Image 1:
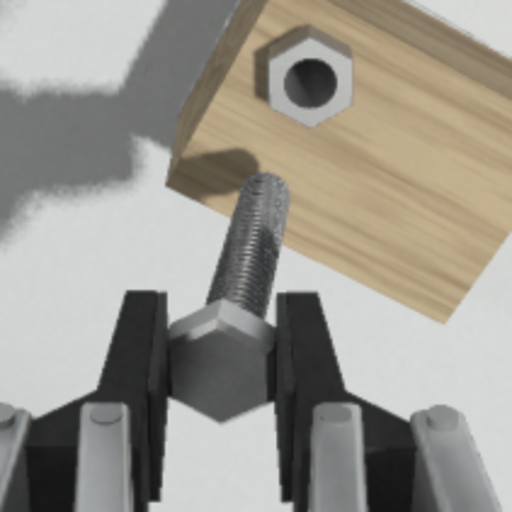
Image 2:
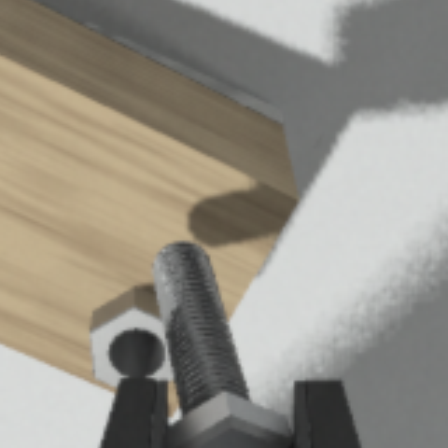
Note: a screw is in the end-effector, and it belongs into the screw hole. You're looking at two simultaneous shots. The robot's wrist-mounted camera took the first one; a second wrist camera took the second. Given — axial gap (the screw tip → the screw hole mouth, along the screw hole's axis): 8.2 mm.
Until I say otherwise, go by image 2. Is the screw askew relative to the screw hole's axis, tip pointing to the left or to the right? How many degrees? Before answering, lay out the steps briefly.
Tip at (181, 266)
50 mm back along its center line: (212, 392)
If it were straight, that would be at (181, 392)
The difference has a component of 31.1 px to the right
At about 6.05 px/mm, that's 31.1 / 6.05 = 5.1 mm
Its back end leans asin(5.1 / 50) = 6° that way, so its tip points to the left
Final answer: Left, 6°
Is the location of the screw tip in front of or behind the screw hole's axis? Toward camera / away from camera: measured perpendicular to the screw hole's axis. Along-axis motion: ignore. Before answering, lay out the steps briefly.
Image 2: tip at (181, 266), screw hole at (137, 353)
Image 1: tip at (265, 194), screw hole at (310, 83)
Let g be the gap along the axis, d the offset away from image 2's camera, and s the offset to the right in image 2
s ≈ 8.5 mm
In image 2 it looks -18.0 mm out along the axis: 0.48 g + 0.88 d - 0.03 s = -18.0
In image 1 it looks 24.2 mm out along the axis: 0.33 g - 0.93 d - 0.17 s = 24.2
Solving: g = 8.2 mm, d = -24.7 mm
Final answer: In front
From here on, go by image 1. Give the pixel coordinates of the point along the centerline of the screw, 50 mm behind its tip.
(237, 301)
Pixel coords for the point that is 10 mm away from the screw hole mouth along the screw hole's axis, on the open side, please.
(312, 98)
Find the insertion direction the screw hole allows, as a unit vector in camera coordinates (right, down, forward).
[0.03, -0.40, 0.91]
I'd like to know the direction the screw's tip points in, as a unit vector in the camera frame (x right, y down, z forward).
[0.14, -0.39, 0.91]
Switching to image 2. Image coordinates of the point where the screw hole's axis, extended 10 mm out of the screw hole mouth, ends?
(135, 377)
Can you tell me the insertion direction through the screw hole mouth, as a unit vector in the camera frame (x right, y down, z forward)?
[-0.04, -0.41, 0.91]
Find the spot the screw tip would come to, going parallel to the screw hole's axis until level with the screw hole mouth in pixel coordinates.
(181, 249)
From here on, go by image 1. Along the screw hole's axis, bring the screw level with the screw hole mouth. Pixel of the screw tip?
(265, 180)
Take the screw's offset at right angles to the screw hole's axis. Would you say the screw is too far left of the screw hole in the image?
Yes
